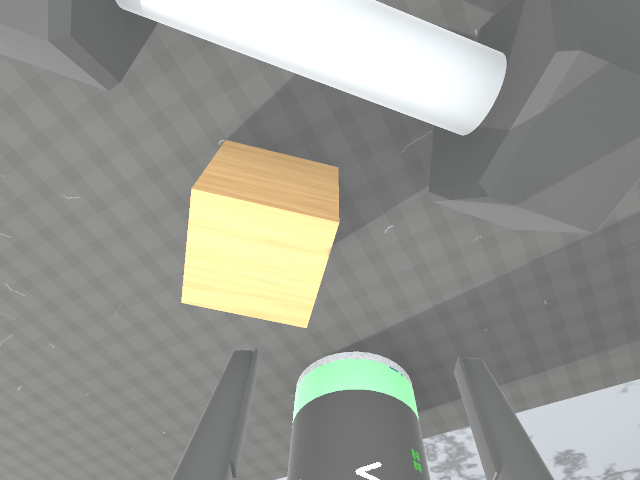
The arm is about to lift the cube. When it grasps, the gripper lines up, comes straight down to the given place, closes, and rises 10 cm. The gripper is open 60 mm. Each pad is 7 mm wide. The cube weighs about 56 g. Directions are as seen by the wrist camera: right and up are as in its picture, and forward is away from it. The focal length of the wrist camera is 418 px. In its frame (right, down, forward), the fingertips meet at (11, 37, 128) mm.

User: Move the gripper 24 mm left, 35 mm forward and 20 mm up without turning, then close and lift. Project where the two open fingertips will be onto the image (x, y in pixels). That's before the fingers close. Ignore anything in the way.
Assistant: (211, 281) and (364, 286)

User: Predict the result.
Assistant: A finger hits the cube on the way in.

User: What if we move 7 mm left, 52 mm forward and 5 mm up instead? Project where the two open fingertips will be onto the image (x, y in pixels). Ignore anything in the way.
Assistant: (259, 310) and (399, 315)

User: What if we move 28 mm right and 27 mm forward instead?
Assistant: (345, 336) and (508, 341)

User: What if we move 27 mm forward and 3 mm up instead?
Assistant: (270, 328) and (432, 334)

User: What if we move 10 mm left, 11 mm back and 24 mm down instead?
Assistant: (215, 453) and (430, 462)

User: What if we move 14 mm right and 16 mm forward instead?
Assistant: (304, 343) and (480, 350)

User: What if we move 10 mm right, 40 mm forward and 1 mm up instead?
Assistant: (298, 325) and (448, 330)

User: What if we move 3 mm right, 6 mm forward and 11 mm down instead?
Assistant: (272, 386) and (460, 393)
